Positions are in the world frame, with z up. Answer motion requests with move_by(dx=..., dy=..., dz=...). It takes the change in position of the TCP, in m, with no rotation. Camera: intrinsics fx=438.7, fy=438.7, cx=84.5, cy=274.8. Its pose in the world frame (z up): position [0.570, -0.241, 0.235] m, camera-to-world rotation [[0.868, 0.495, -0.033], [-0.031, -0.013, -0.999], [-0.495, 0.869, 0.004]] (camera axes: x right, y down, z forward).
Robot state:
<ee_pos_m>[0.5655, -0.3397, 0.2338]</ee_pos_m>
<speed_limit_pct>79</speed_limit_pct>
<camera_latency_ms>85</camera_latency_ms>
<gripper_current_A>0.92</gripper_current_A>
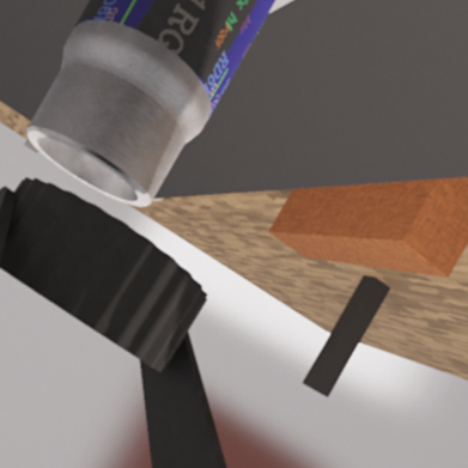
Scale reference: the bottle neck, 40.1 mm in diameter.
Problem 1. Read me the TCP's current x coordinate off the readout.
0.5655
